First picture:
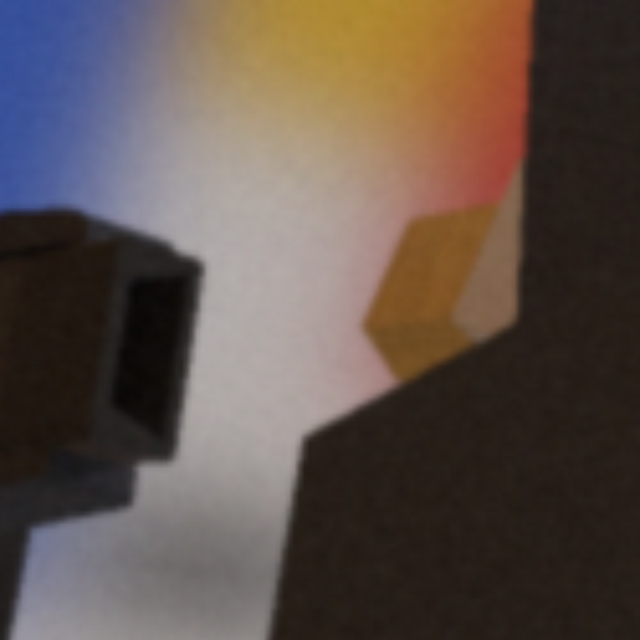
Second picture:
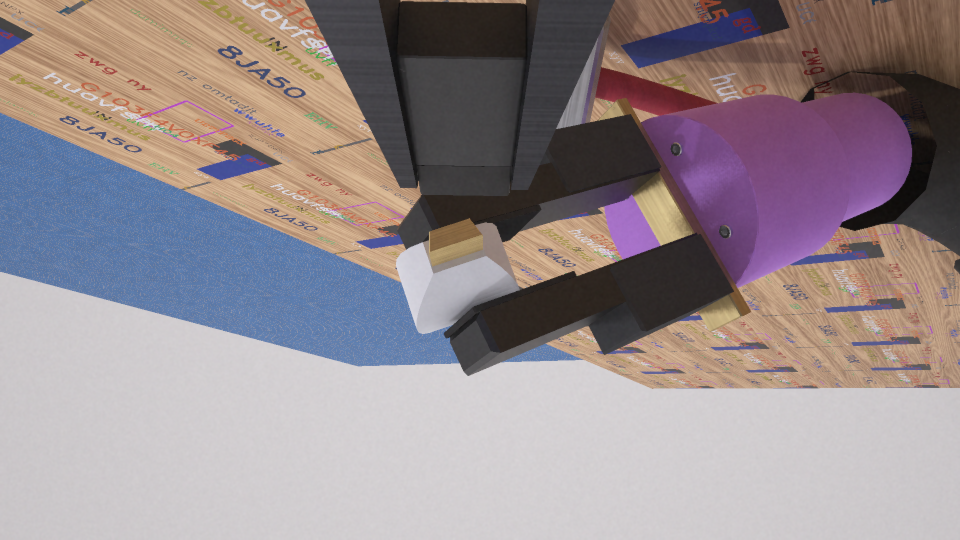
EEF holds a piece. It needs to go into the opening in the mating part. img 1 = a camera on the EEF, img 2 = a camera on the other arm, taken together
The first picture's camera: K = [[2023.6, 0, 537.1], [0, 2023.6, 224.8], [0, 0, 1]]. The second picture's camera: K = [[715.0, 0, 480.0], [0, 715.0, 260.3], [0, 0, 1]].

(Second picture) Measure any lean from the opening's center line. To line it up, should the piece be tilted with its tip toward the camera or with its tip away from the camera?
Tilt it 2° with its tip away from the camera.
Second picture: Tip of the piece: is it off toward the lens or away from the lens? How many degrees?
Toward the lens, 2°
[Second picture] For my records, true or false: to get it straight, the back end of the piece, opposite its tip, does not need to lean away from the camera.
True
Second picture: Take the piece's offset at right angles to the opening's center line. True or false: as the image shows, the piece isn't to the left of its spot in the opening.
False
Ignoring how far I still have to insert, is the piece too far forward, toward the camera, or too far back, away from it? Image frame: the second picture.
It's too far forward.
